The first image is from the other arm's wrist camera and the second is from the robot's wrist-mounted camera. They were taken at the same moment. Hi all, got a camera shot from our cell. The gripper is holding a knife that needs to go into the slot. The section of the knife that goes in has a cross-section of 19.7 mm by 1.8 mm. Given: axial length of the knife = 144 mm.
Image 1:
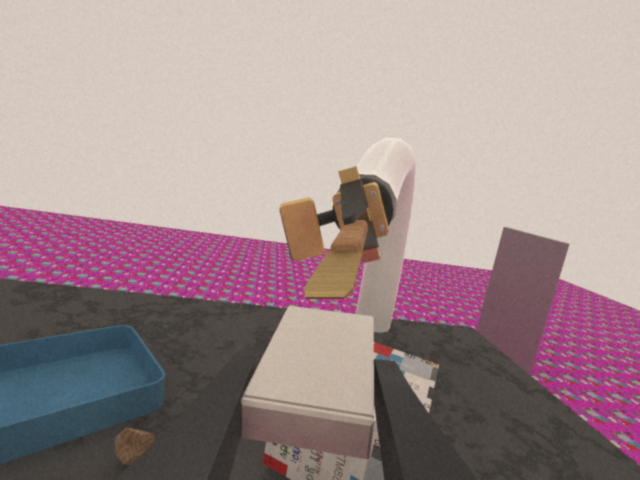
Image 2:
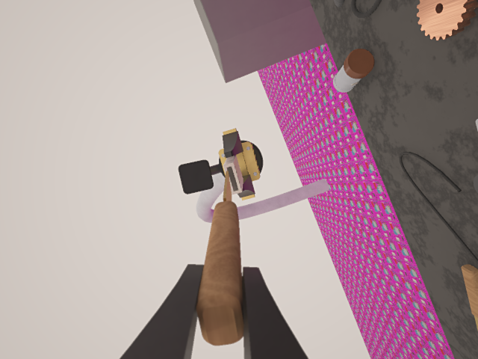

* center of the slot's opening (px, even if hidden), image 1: (329,324)
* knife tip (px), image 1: (324,297)
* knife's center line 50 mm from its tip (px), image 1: (341,261)
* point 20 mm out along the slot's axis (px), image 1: (335,297)
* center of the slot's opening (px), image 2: (232,179)
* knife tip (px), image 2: (229,180)
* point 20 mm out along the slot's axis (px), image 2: (231,185)
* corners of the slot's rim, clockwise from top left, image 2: (226,167), (231,166), (238,190), (233,191)
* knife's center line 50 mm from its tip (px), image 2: (227,202)
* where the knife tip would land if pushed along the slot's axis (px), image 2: (230,175)
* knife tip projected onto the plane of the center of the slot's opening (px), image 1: (317,320)
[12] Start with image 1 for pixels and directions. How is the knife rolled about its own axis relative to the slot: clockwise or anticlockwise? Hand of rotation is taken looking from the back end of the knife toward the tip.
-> clockwise
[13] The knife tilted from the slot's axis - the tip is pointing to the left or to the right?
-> left
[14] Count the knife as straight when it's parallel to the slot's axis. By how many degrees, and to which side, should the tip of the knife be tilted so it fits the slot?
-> 3° to the right
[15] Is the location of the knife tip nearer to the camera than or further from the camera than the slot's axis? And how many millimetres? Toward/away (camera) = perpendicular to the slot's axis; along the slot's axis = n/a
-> nearer, 0.3 mm
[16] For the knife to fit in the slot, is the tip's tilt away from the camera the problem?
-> No
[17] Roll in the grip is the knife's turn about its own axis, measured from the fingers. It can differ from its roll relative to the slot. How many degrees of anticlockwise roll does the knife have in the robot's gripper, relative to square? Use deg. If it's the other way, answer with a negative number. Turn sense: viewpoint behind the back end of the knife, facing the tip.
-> 12
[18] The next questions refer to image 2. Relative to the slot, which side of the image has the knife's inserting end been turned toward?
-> Left
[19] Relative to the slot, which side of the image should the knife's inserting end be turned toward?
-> Right
